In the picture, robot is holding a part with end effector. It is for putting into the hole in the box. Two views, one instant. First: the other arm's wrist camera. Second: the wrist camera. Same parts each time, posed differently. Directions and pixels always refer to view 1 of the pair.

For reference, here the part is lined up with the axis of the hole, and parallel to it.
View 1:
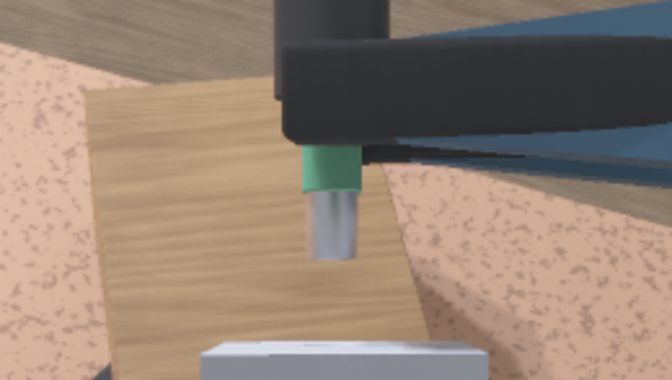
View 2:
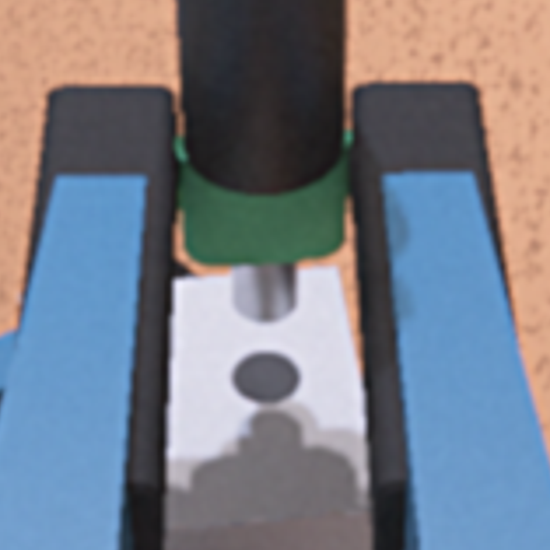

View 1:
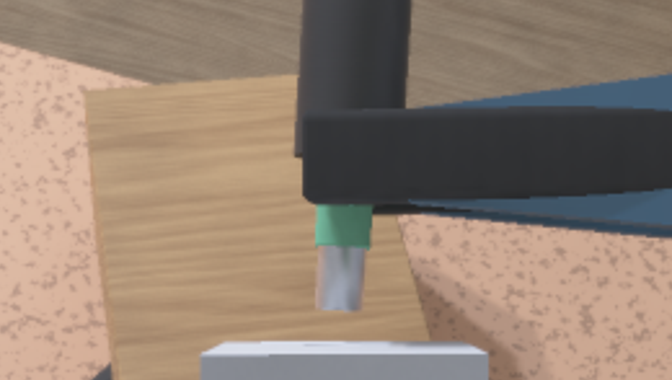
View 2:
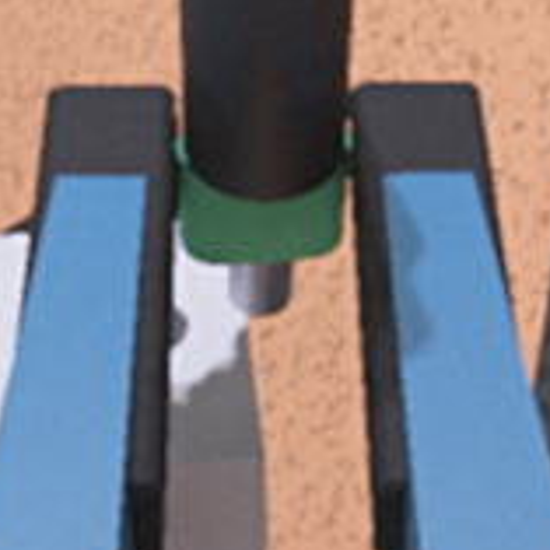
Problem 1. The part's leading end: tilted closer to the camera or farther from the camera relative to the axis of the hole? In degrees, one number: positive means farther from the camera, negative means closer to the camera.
-1
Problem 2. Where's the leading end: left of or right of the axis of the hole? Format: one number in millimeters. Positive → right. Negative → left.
1
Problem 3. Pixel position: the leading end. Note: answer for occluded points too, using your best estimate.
[338, 310]
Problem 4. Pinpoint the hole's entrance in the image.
[332, 344]
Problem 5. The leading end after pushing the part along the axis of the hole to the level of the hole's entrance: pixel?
[338, 341]
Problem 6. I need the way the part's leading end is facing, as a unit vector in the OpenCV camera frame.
[-0.06, 1.00, 0.03]

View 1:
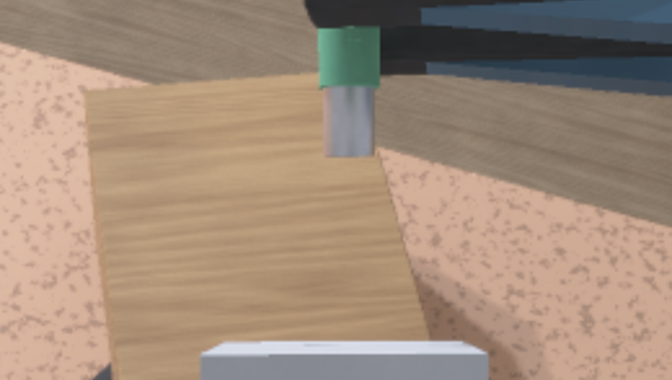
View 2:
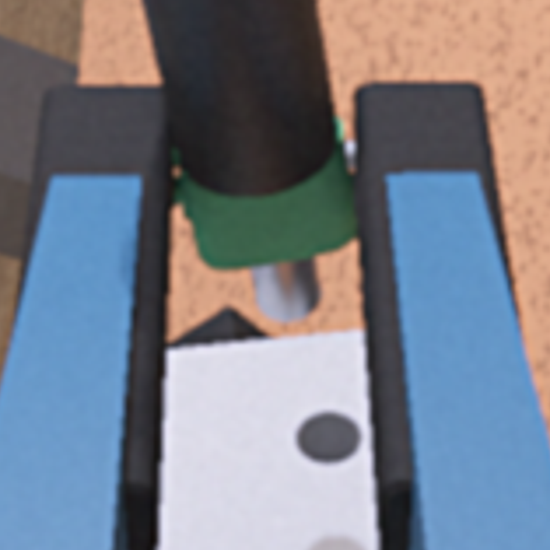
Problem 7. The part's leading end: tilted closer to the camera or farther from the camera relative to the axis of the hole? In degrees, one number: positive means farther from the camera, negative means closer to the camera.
5
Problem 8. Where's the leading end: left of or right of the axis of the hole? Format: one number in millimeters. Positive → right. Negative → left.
2
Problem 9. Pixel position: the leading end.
[348, 156]
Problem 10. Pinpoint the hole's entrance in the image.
[332, 344]
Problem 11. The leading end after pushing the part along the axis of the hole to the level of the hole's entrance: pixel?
[349, 345]
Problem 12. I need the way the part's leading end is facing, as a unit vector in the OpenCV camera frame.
[0.01, 0.99, 0.13]
